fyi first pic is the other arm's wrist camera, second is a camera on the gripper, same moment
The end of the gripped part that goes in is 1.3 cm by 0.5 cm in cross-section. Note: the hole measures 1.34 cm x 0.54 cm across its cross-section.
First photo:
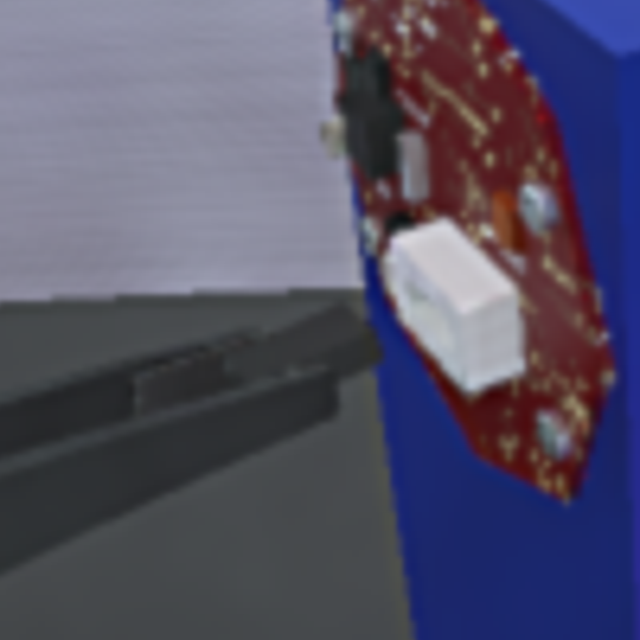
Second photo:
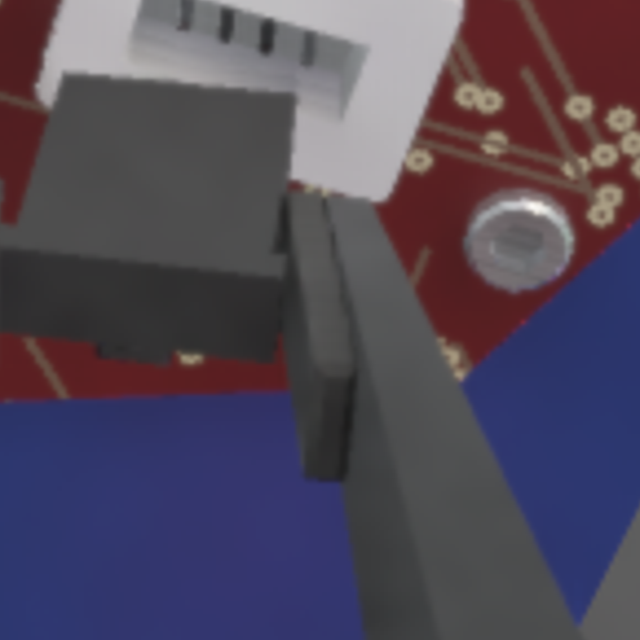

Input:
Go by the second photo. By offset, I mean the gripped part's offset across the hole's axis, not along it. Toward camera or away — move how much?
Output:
1 mm toward the camera.
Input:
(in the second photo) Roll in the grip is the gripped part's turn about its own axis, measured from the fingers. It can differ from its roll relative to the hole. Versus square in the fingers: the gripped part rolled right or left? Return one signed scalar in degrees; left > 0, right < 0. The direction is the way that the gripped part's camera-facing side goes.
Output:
1
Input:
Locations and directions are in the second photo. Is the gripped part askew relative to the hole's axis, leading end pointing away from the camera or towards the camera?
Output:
Towards
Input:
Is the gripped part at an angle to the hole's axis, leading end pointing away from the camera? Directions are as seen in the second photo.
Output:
No
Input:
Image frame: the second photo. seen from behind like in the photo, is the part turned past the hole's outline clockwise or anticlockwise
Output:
anticlockwise
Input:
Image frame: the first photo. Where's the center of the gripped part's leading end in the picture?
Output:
[365, 329]
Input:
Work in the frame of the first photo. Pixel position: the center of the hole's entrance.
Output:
[428, 313]
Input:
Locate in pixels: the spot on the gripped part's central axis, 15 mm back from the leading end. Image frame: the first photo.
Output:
[263, 377]
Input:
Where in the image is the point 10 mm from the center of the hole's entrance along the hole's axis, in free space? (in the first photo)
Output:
[359, 338]
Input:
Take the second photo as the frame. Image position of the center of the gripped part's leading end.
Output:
[177, 117]
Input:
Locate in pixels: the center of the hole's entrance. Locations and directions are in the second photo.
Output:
[244, 54]
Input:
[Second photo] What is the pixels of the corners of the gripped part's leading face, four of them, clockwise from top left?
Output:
[63, 68], [298, 90], [291, 166], [61, 142]
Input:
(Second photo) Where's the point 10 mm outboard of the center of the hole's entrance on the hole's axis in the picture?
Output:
[235, 129]
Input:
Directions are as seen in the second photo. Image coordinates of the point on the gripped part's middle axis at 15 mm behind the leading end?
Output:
[142, 269]
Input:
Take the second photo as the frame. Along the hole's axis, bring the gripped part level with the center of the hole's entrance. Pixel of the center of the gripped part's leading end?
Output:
[186, 57]
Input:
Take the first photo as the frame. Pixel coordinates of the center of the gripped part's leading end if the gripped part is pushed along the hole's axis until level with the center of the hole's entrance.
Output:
[419, 310]
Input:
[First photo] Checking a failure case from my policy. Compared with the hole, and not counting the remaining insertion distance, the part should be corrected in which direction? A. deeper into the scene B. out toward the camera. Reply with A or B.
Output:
B
